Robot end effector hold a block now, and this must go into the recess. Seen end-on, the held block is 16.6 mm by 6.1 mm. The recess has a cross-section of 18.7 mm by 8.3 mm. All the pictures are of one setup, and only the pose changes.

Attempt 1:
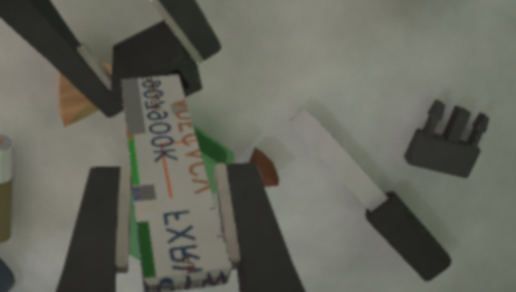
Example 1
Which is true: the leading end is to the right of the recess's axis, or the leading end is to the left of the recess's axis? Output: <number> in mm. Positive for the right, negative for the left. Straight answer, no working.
-1.9

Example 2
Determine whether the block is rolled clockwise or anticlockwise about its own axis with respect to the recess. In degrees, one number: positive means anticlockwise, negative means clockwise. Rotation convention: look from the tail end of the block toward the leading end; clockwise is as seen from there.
-28.1

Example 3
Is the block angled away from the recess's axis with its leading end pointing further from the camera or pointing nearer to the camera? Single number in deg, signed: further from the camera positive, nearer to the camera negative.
1.6

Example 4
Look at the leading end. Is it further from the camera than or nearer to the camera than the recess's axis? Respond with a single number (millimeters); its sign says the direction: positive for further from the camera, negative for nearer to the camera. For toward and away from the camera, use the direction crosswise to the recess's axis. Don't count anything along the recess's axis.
-4.4
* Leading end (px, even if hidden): [149, 83]
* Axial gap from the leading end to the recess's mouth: 1.8 mm

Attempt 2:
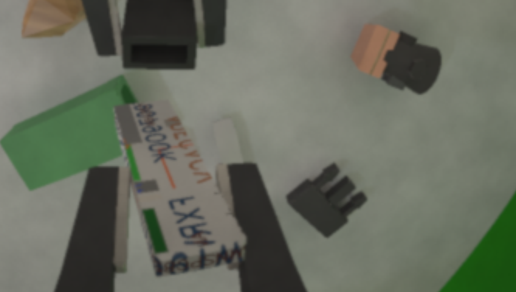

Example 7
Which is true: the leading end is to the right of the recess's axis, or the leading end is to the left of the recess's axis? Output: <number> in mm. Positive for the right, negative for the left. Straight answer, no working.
-4.8

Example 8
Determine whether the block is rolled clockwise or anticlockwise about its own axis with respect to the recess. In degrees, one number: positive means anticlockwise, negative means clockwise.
1.0

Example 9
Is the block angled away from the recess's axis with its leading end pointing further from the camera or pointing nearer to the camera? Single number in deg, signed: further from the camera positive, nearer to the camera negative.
22.2

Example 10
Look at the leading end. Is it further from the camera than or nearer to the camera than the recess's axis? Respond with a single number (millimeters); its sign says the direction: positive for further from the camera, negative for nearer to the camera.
4.8
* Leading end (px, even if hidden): [141, 110]
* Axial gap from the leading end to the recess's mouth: 21.3 mm

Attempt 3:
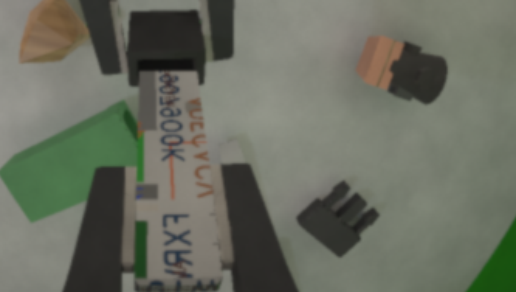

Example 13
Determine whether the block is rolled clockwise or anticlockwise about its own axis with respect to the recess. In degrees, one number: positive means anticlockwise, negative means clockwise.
-1.3

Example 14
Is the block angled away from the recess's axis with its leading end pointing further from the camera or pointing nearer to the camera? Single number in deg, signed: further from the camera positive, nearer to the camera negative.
0.0

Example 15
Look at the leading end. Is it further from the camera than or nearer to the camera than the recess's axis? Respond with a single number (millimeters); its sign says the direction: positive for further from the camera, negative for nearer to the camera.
-5.0
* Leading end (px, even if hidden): [167, 77]
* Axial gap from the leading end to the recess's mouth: 10.7 mm

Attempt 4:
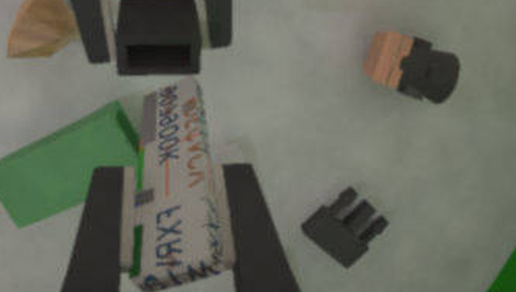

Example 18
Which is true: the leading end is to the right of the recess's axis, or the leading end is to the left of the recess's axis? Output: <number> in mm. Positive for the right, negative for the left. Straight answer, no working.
3.8

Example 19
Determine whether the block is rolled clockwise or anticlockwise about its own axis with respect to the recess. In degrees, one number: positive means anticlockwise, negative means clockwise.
27.5

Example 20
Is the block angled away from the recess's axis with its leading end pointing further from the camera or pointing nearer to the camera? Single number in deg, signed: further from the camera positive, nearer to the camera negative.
5.8

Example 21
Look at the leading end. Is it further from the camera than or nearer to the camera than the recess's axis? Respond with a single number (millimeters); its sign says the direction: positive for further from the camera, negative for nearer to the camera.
10.9
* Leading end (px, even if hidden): [172, 91]
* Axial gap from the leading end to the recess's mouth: 2.9 mm

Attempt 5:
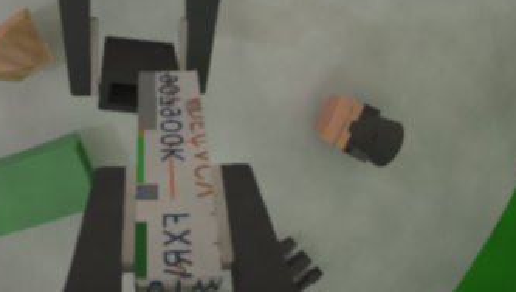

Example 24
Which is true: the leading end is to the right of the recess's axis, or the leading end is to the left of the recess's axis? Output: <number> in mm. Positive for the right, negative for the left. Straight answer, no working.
9.2

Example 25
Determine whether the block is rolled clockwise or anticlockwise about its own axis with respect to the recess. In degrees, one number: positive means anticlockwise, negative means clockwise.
9.9

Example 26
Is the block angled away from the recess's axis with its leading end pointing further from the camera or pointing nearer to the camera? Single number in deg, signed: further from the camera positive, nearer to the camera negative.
-6.2

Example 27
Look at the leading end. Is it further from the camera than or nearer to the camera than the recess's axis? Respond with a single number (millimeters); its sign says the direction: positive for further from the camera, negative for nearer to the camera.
-9.1
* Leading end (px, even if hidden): [167, 77]
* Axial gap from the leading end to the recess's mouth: 5.1 mm

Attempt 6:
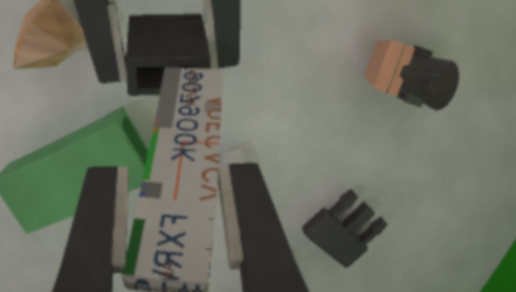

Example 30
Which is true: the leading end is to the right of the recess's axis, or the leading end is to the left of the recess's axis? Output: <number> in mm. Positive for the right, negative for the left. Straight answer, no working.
7.7

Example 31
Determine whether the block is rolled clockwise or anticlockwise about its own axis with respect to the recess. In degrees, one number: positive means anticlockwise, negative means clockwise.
2.0

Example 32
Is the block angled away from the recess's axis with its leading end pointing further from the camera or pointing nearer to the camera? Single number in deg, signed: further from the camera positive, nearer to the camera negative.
-1.4

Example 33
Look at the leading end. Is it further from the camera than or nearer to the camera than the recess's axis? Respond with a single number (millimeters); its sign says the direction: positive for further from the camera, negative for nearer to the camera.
-1.6
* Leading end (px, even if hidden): [194, 74]
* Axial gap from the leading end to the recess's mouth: 1.7 mm
